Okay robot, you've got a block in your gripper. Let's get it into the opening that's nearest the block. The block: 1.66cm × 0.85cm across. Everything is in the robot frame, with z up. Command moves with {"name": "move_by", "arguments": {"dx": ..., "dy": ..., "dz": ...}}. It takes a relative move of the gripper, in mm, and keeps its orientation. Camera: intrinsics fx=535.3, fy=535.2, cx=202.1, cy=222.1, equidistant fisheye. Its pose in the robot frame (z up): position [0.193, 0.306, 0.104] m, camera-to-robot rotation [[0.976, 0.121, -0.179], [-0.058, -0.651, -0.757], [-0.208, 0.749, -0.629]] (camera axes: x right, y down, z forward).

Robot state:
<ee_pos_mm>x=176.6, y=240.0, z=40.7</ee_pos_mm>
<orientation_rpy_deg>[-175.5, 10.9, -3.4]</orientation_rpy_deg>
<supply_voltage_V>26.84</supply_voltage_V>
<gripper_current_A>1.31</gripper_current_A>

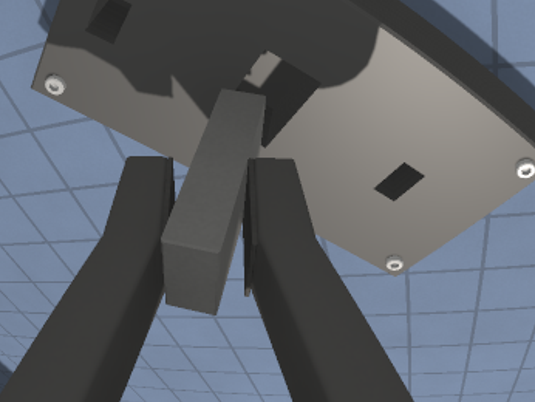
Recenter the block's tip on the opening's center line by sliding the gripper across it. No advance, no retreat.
{"name": "move_by", "arguments": {"dx": 4.1, "dy": 2.9, "dz": 0.0}}
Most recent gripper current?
1.31 A
